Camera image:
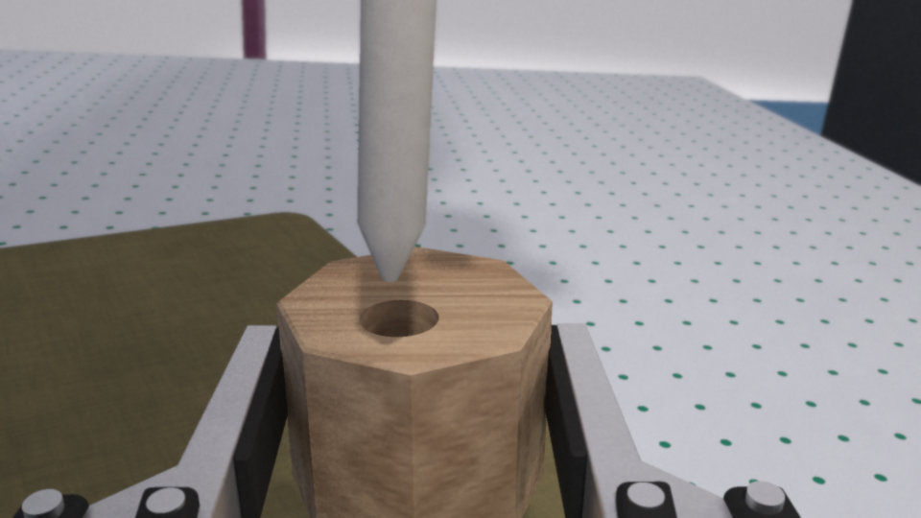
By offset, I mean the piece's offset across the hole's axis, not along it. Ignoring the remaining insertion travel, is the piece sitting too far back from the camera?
No.

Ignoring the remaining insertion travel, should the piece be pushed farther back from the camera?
Yes.

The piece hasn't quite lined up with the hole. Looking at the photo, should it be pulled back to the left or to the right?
It should be pulled back to the right.

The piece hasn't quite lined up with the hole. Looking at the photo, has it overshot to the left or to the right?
It has overshot to the left.

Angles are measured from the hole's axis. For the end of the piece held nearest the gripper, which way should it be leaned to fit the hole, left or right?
left

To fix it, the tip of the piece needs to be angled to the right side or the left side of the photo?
It needs to be angled to the right side.

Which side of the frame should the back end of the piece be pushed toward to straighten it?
Left
